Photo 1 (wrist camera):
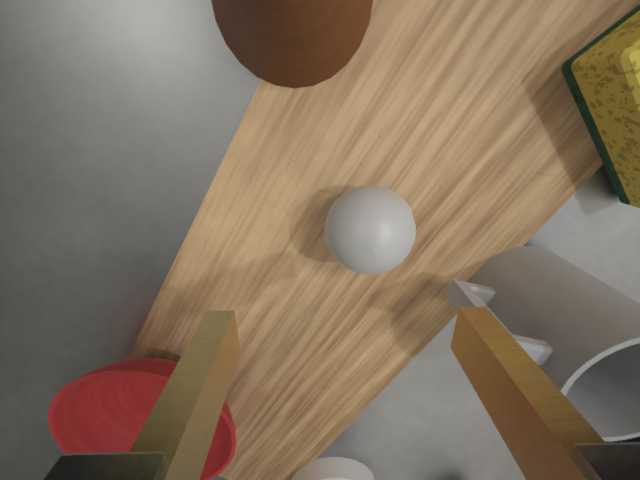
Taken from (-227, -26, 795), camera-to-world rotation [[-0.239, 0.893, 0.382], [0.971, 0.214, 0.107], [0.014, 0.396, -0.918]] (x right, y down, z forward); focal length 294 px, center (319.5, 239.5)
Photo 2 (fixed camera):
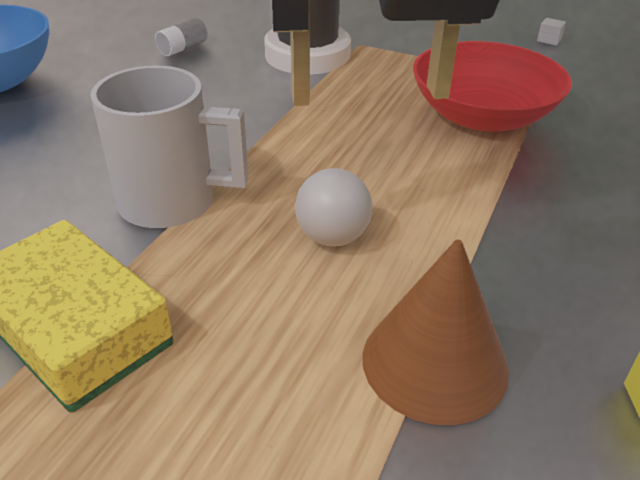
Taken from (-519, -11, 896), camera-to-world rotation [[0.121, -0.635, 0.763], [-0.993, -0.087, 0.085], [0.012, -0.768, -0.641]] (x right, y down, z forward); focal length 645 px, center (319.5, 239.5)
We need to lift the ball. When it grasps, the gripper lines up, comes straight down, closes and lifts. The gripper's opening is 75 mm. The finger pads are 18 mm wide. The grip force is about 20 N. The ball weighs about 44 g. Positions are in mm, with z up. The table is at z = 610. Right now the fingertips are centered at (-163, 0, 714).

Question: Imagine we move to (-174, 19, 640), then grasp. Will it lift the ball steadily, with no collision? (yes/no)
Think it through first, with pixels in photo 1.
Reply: Open fingertips: (304, 233) and (435, 232)
Their height above the table: 30 mm
Way in: clear.
The fingers overlap it by 22 mm from their tips.
Width at the pads: 50 mm
Once gripped, the pads press on it about 10° from head-on.
Weight: about 44 g
Center of mass: (369, 230), 0 mm horizontally from the middle of where it's gripped
The pads can hold that.
Answer: yes

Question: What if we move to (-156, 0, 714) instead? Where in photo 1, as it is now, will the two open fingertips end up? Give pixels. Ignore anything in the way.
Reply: (235, 345) and (445, 342)

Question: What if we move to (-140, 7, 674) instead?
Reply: (264, 313) and (412, 311)

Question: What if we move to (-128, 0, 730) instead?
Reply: (212, 442) and (431, 438)

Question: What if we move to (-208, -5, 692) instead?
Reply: (256, 187) and (465, 184)

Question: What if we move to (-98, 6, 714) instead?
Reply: (230, 448) and (403, 445)
